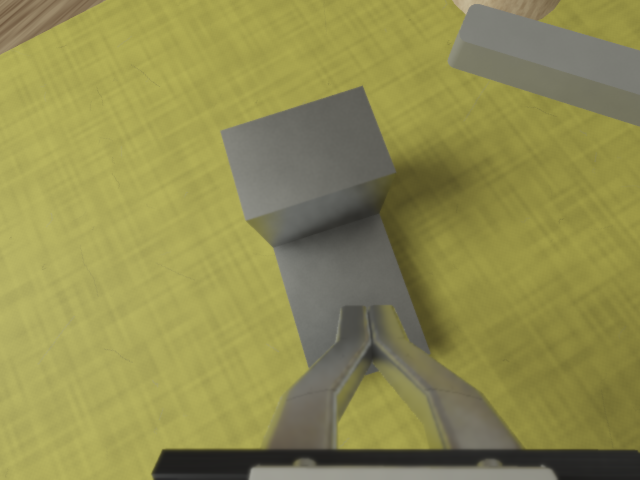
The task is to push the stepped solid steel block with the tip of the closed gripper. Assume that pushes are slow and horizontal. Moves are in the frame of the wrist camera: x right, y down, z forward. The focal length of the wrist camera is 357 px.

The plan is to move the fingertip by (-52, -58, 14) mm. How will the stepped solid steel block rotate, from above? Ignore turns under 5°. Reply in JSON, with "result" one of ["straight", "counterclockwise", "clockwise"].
{"result": "clockwise"}
